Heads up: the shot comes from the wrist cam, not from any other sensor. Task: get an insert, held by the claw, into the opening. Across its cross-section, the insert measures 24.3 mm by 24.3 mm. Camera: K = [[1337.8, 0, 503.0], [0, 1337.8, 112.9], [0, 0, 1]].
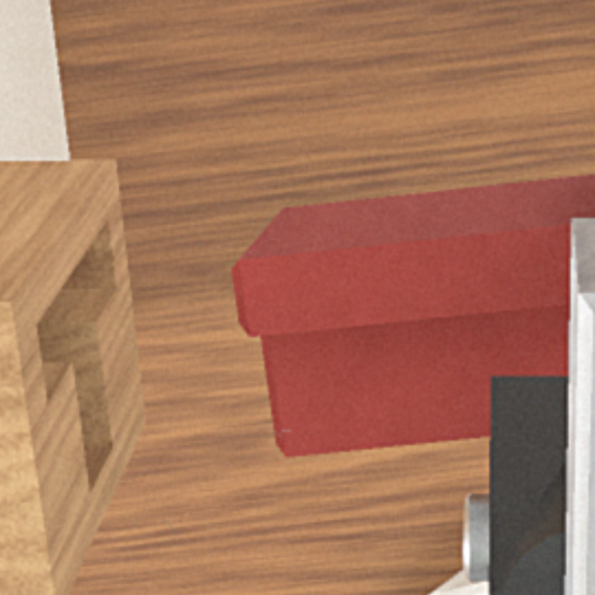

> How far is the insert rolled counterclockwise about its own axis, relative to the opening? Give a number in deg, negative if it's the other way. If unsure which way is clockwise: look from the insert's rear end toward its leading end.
-11

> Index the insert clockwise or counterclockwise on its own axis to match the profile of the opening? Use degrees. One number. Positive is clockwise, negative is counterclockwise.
-11

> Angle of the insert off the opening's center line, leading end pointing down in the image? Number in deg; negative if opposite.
5

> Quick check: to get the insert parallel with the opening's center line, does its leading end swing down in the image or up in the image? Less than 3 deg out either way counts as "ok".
up

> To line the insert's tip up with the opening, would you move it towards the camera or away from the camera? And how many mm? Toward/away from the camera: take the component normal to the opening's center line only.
2.2 mm towards

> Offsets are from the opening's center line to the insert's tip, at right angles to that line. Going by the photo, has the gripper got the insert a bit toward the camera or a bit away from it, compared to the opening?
A bit away from the camera, 2.2 mm.

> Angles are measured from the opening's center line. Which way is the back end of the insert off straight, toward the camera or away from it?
Toward the camera, by 3°.

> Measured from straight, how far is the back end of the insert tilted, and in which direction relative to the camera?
3°, toward the camera

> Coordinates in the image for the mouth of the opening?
[88, 371]

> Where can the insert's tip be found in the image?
[267, 339]

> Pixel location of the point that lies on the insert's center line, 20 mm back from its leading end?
[446, 320]

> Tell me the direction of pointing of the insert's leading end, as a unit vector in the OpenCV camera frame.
[-0.99, 0.11, 0.04]

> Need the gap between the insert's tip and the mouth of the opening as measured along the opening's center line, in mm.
18.8

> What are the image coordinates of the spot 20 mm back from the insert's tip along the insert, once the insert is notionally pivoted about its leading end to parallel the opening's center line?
[448, 338]

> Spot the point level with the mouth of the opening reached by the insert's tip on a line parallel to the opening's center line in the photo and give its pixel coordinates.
[96, 341]
